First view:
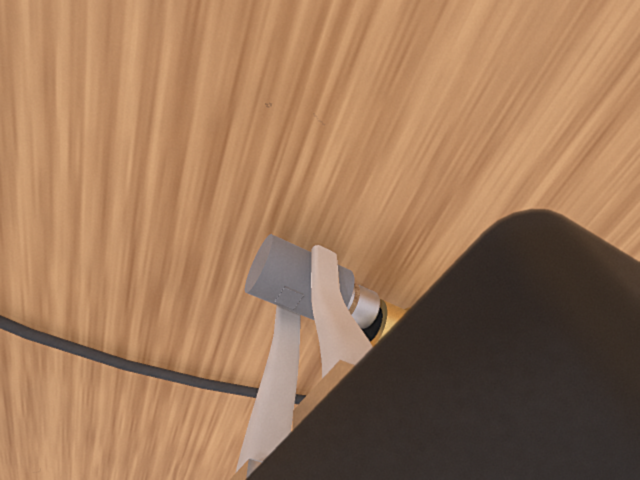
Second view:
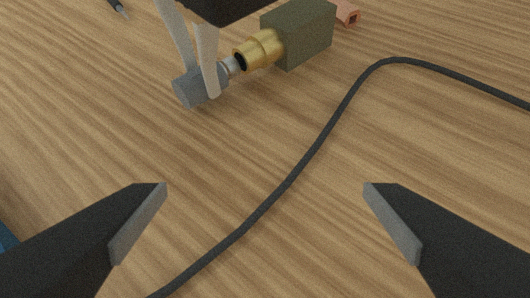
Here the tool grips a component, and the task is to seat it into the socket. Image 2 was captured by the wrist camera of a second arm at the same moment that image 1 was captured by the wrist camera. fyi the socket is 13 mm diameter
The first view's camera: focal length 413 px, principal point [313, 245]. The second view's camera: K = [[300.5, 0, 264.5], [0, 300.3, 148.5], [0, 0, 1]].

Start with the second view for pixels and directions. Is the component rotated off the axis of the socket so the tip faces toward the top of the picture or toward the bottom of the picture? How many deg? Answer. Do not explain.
0°

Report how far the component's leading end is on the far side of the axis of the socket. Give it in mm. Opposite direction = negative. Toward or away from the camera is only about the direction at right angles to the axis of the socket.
+3.9

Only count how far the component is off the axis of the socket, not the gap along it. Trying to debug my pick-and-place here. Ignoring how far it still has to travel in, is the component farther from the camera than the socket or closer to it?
Farther

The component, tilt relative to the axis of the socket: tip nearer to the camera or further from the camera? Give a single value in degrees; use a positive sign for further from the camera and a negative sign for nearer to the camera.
0
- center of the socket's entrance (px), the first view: [371, 324]
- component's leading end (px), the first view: [369, 310]
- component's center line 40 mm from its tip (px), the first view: [258, 263]
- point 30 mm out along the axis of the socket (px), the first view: [290, 290]
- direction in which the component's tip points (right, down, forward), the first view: [0.87, 0.40, 0.29]
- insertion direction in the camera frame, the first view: [0.87, 0.40, 0.29]
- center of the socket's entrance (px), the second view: [240, 61]
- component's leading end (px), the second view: [234, 64]
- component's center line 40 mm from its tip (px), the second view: [180, 95]
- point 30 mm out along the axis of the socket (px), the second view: [200, 84]
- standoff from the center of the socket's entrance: 2.4 mm
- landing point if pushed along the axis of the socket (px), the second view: [238, 63]
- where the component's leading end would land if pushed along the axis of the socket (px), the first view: [375, 313]
